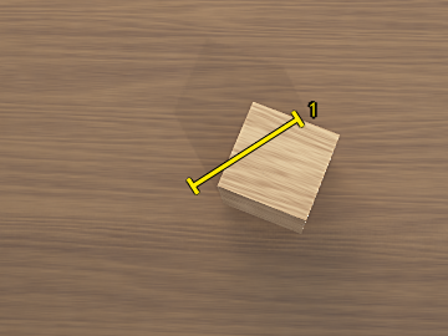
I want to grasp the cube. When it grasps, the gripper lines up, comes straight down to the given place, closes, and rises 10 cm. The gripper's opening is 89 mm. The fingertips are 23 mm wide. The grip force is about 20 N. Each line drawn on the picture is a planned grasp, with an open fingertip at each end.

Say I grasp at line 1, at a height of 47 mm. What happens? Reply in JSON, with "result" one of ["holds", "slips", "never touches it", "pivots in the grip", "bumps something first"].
{"result": "bumps something first"}
